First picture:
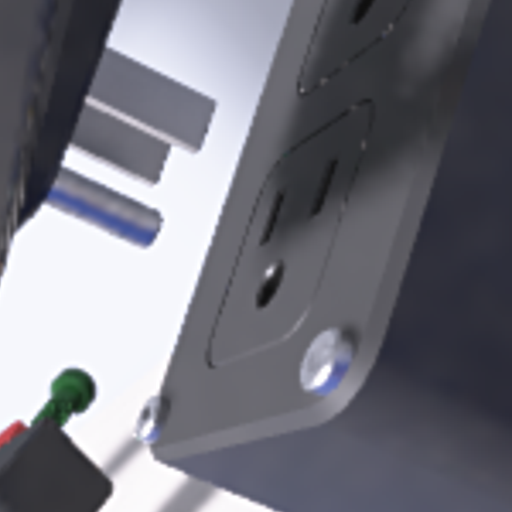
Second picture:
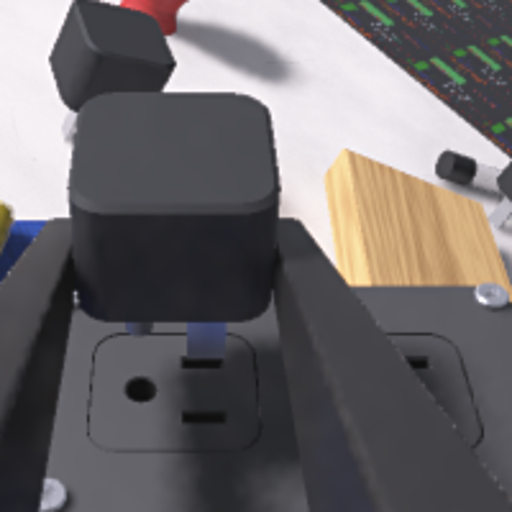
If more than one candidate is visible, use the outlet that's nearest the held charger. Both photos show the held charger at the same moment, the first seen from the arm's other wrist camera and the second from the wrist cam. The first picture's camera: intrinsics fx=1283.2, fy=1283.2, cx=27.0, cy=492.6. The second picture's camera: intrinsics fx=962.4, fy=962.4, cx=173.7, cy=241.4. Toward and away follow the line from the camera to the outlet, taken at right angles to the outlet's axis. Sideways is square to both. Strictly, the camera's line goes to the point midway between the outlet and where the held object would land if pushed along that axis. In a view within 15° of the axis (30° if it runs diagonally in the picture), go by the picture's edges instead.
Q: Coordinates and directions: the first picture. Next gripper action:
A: It's lined up and straight, so guide it straight in.
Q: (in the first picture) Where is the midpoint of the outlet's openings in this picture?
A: (284, 239)
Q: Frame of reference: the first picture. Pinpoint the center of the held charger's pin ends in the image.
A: (171, 186)
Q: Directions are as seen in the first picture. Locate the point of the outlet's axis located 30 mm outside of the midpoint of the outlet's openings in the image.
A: (57, 130)
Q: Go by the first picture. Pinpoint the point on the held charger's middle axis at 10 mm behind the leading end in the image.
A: (94, 149)
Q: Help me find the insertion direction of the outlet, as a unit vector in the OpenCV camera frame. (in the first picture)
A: [0.90, 0.36, 0.24]
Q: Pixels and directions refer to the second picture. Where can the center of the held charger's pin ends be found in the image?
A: (174, 328)
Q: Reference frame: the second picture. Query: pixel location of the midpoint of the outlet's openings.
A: (174, 389)
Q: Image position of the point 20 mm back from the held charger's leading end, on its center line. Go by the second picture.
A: (174, 238)
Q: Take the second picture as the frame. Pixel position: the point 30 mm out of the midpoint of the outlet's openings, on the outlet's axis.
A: (174, 265)
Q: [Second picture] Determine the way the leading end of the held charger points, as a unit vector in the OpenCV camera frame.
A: [0.00, 0.76, 0.65]
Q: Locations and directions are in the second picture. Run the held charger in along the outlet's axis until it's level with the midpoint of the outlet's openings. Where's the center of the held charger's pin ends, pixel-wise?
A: (174, 387)
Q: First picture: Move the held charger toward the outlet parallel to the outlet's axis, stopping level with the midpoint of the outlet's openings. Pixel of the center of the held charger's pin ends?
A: (283, 240)
